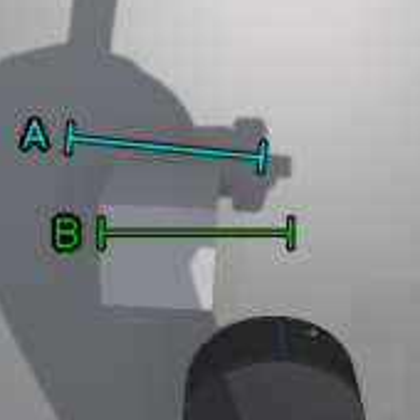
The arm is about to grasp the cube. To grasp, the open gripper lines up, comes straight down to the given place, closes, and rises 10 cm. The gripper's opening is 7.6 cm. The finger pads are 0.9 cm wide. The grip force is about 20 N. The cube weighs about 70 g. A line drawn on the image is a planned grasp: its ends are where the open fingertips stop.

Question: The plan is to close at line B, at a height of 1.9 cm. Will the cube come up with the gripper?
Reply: Yes.
